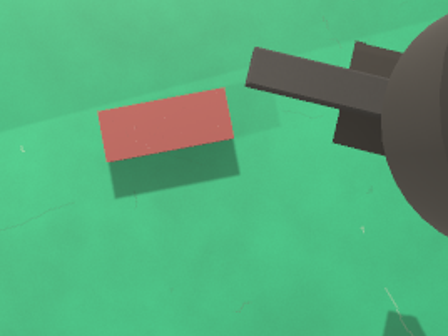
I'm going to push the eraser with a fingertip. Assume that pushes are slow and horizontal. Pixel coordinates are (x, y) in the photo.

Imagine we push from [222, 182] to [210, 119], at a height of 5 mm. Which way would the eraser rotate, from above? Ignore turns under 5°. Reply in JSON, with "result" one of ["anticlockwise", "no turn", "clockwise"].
{"result": "anticlockwise"}
